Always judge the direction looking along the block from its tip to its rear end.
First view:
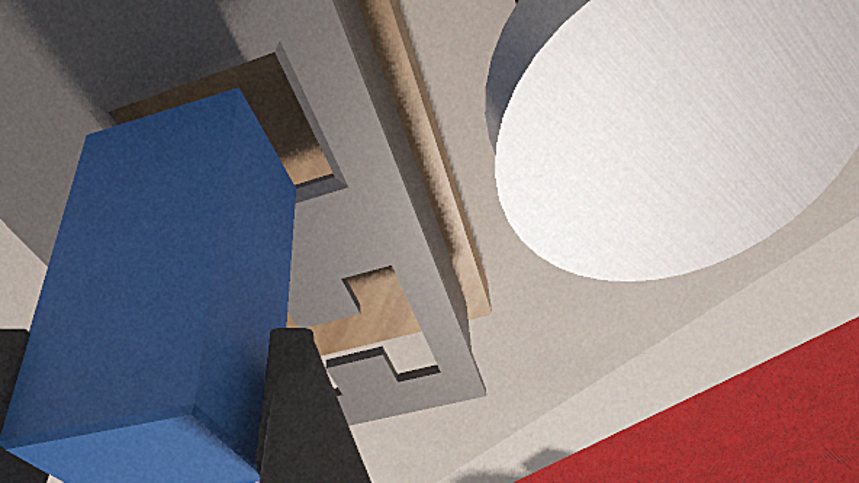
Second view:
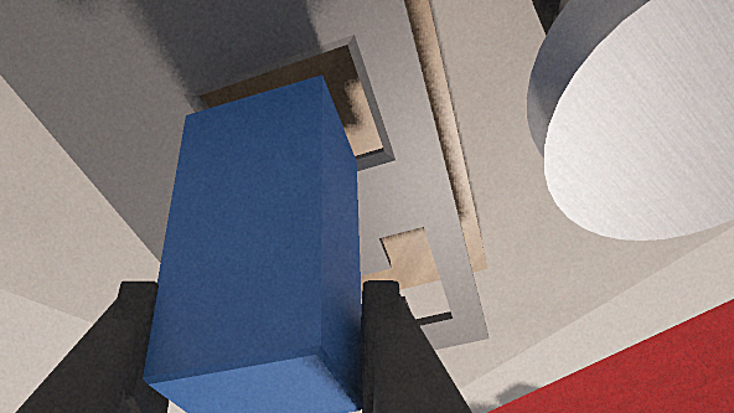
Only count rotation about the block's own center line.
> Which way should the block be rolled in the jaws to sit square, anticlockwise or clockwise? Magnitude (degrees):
19° anticlockwise
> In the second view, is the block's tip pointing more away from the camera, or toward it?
away
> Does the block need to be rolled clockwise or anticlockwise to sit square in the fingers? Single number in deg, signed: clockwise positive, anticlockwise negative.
-19
